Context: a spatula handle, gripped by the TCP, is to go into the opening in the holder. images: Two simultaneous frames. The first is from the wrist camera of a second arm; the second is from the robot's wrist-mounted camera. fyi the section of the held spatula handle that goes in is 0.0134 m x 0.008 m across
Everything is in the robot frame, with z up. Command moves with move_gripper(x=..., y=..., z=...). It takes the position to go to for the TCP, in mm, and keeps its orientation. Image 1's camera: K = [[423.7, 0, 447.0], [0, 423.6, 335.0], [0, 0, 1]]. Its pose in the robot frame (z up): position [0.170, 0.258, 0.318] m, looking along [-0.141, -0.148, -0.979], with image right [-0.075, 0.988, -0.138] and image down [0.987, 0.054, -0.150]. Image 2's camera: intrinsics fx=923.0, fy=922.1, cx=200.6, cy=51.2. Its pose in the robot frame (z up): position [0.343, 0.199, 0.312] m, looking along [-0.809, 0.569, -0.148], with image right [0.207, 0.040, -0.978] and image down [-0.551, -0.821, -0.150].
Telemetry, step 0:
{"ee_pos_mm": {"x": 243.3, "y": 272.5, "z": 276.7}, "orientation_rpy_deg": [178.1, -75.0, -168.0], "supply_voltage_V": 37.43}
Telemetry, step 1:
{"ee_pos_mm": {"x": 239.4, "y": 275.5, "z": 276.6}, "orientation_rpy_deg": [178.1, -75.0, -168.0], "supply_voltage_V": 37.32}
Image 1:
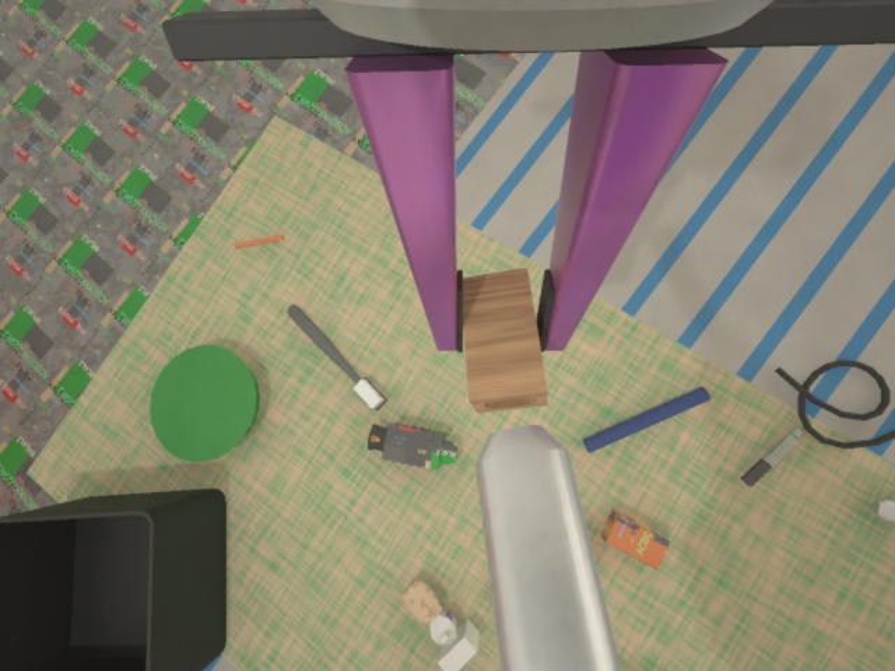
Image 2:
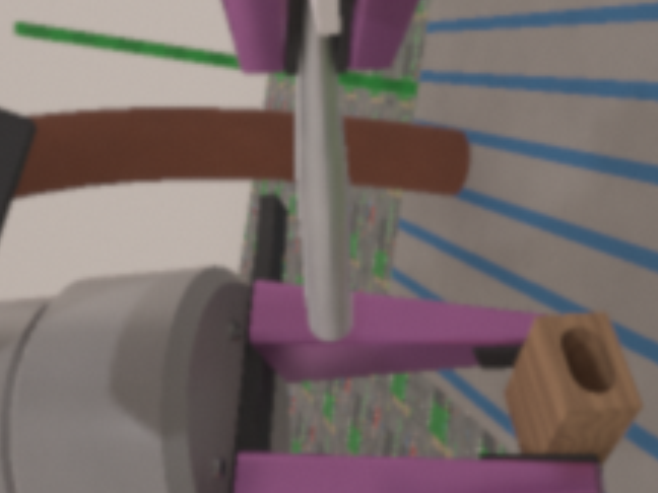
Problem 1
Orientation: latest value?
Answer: [178.1, -75.0, -168.0]
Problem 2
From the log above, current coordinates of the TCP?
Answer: {"x": 239.4, "y": 275.5, "z": 276.6}
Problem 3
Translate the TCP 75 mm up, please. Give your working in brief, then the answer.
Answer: Now at {"x": 239.4, "y": 275.5, "z": 276.6}
Move by {"x": 0.0, "y": 0.0, "z": 75.0}
x: 239.4 + 0.0 = 239.4
y: 275.5 + 0.0 = 275.5
z: 276.6 + 75.0 = 351.6
Final answer: move_gripper(x=239.4, y=275.5, z=351.6)
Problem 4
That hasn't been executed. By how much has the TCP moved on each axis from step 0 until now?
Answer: {"x": -3.9, "y": 3.0, "z": -0.1}
